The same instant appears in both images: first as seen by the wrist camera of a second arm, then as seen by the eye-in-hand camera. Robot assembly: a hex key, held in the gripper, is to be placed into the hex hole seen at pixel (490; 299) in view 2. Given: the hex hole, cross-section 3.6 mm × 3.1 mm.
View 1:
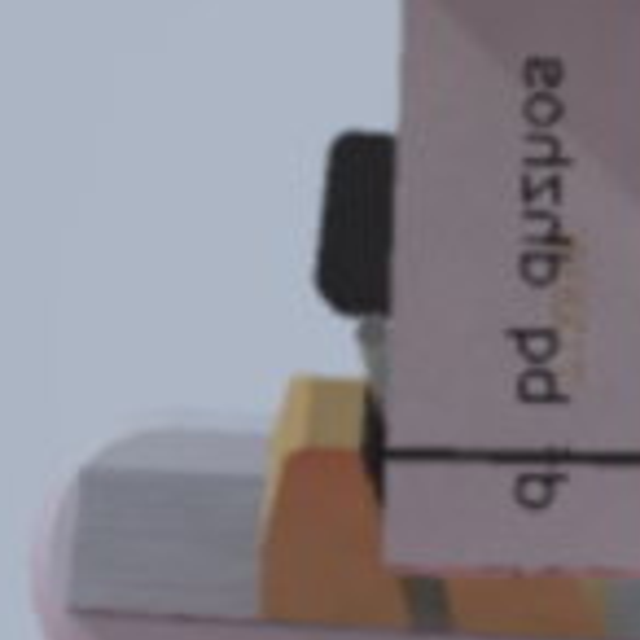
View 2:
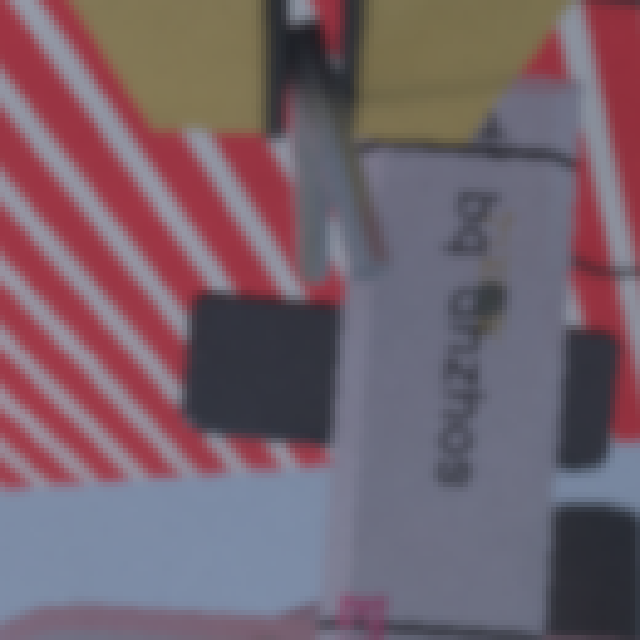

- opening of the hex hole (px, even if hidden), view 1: (562, 318)
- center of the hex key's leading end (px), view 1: (371, 330)
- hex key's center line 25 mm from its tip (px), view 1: (387, 387)
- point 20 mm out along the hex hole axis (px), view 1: (557, 359)
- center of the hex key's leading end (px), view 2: (313, 269)
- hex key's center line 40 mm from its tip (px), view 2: (309, 79)
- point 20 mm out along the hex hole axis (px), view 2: (512, 229)
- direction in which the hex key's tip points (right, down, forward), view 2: [0.02, 0.11, 0.99]
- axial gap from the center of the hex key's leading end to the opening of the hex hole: 1.4 mm
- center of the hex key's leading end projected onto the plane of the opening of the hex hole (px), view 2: (313, 273)
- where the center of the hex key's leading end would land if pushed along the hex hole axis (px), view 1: (370, 326)

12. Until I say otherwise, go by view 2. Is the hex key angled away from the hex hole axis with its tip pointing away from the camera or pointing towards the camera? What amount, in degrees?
towards, 2.1°

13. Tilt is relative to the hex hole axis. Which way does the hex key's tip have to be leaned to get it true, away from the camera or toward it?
Away

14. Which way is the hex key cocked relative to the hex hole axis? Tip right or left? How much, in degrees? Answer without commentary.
right, 1.1°

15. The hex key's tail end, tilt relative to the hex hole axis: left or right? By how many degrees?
left, 1.1°

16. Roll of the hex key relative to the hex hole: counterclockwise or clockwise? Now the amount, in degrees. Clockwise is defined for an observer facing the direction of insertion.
Can't tell exactly from this view: probably between 12.0° counterclockwise and 40.0° counterclockwise. I'd look again from closer, or from another side.
